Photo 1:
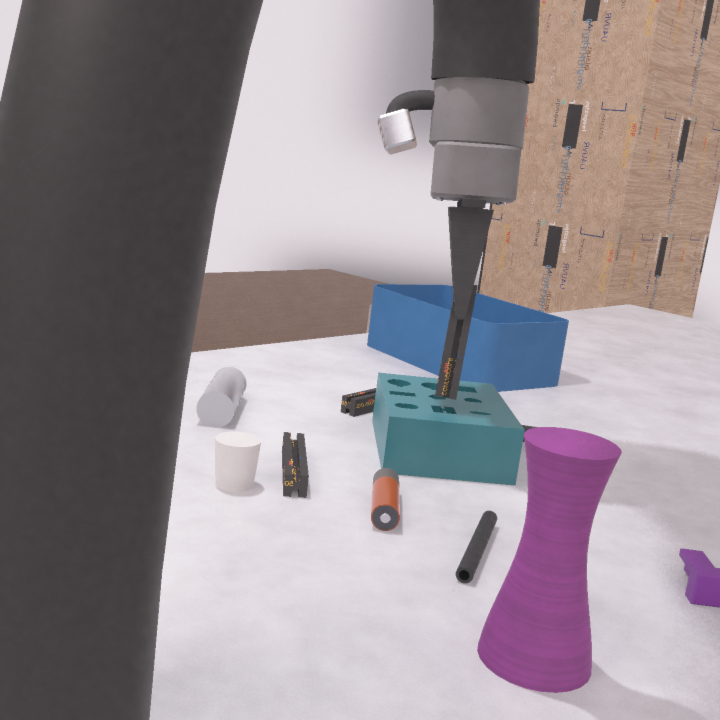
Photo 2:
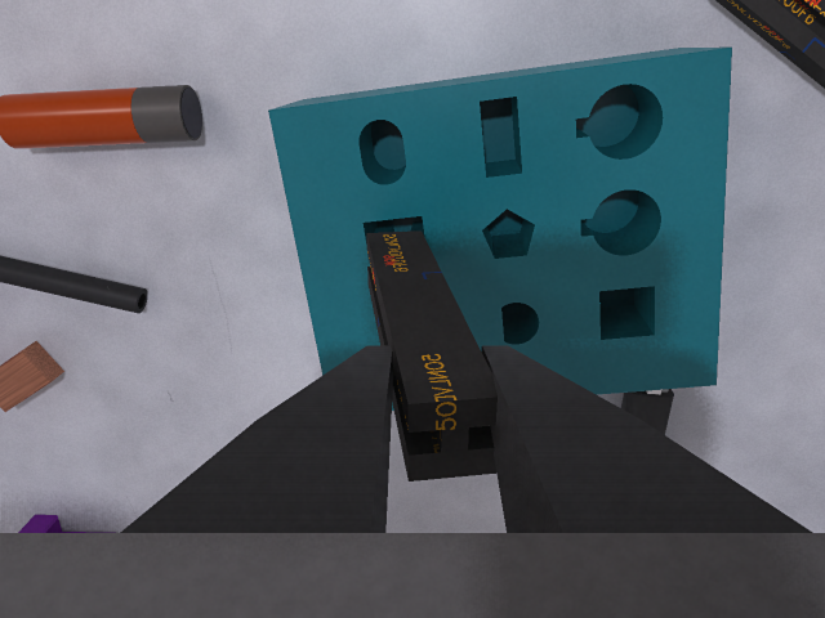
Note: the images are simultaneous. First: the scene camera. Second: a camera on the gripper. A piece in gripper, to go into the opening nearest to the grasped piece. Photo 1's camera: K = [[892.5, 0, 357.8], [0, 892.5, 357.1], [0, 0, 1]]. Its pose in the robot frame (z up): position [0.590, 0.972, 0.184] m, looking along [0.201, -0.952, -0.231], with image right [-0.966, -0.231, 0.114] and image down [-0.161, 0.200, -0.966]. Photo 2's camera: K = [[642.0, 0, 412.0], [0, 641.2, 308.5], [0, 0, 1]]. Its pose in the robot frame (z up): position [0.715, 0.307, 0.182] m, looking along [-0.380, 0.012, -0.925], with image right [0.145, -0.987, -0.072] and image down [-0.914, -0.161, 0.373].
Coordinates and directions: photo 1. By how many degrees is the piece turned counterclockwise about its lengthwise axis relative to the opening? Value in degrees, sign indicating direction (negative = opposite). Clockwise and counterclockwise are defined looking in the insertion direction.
-7

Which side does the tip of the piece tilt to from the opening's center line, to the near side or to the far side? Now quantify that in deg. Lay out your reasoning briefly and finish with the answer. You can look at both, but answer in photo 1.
If it were straight, the piece would be seen about 75° from end-on
It's seen about 87° from end-on
Its back end leans 87 - 75 = 12° to the far side, so its tip points to the near side
Answer: 12° to the near side

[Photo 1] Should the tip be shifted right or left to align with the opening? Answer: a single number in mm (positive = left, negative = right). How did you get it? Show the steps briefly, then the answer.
Tip at [445, 397], opening at [443, 409]
Gap along the axis ≈ 9.6 mm
Pushed straight in, it lands at [443, 409]
Its miss has a component of 0.1 px right
Scale that way ≈ 1.32 px/mm
Offset = 0.1 / 1.32 = 0.1 mm
Answer: +0.1

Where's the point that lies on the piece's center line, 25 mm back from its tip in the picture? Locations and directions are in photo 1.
[451, 365]

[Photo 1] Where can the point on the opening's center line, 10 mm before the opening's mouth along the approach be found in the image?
[445, 397]

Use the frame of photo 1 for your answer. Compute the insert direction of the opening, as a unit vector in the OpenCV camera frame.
[-0.11, 0.97, 0.23]

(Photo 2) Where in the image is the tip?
[394, 257]

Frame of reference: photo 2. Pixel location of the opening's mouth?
[396, 248]

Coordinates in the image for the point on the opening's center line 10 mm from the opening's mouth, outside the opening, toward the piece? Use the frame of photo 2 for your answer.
[393, 257]

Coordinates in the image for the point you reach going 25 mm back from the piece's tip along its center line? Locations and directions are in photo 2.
[405, 292]

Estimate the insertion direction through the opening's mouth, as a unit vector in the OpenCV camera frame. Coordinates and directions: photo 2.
[0.07, -0.37, 0.92]

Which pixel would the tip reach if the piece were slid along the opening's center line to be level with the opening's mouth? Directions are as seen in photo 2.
[397, 248]

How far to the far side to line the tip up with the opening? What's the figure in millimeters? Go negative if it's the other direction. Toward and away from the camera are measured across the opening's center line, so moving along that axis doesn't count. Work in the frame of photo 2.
0.0
